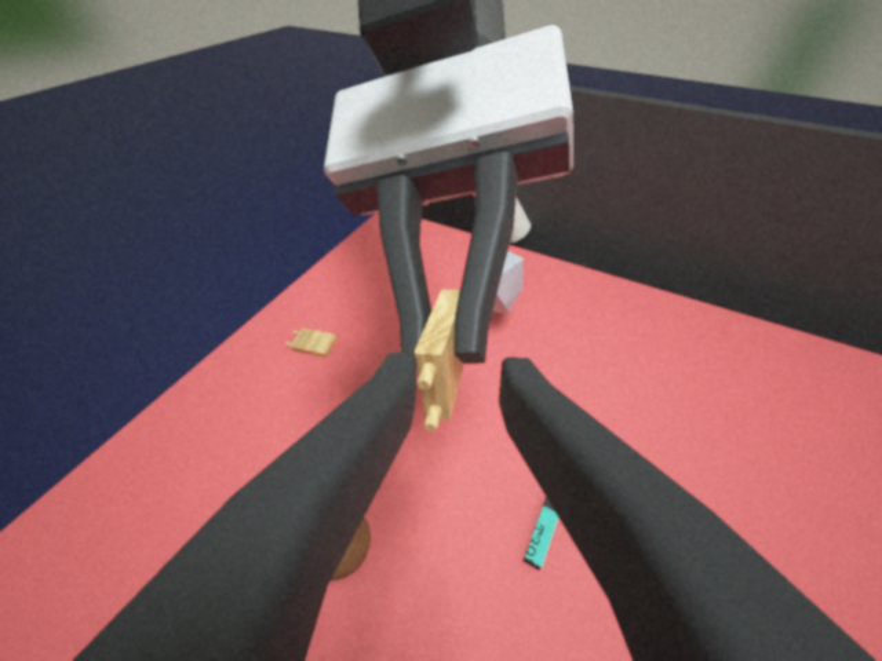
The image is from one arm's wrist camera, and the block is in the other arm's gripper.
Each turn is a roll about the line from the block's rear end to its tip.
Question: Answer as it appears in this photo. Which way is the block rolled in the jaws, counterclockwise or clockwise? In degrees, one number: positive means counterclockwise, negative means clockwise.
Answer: -8
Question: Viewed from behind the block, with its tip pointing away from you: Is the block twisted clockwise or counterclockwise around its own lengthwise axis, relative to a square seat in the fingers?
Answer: Counterclockwise
